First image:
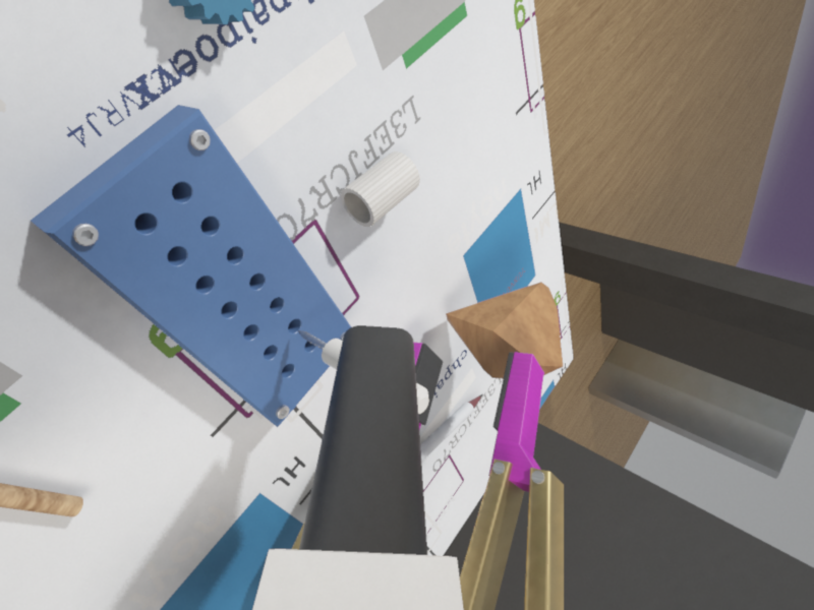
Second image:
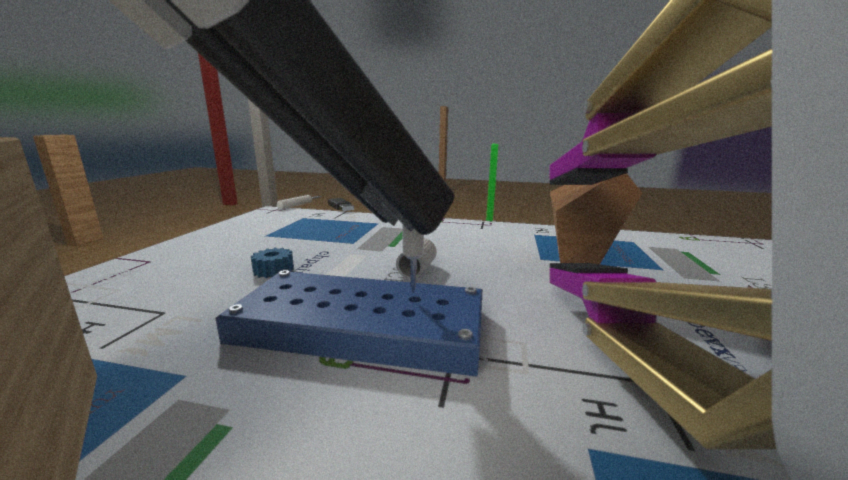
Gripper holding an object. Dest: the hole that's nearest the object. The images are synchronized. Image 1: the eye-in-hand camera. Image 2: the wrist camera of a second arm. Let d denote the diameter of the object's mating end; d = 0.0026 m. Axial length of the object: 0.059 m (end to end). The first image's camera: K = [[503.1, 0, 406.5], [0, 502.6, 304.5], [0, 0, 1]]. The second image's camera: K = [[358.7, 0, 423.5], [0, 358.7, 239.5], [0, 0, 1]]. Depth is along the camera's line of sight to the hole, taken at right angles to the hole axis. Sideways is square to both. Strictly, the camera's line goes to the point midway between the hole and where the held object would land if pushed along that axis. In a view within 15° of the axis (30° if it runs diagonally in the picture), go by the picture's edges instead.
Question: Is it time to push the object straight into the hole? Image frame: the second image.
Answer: Yes. It's lined up and straight, so slide it straight in.

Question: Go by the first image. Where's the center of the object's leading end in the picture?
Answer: (297, 330)

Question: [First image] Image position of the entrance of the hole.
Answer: (294, 326)

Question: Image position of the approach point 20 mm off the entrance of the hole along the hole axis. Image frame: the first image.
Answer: (330, 347)

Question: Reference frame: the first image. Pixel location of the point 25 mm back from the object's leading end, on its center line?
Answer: (344, 358)

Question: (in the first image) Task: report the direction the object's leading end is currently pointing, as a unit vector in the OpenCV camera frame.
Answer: [-0.73, -0.33, 0.59]

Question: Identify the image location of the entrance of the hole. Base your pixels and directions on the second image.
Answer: (415, 299)

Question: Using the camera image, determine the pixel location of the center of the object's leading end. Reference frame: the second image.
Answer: (413, 293)

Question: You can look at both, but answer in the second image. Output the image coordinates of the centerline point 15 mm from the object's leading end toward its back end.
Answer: (413, 261)

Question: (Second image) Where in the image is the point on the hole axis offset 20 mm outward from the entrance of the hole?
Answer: (415, 257)

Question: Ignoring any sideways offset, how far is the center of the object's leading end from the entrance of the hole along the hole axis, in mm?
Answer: 3.4 mm

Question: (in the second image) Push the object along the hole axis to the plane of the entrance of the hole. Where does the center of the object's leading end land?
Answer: (413, 300)

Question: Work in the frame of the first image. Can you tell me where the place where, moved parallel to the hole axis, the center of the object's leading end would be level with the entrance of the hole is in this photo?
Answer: (292, 327)

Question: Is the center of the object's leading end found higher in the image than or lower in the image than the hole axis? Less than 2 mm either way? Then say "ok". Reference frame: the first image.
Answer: ok
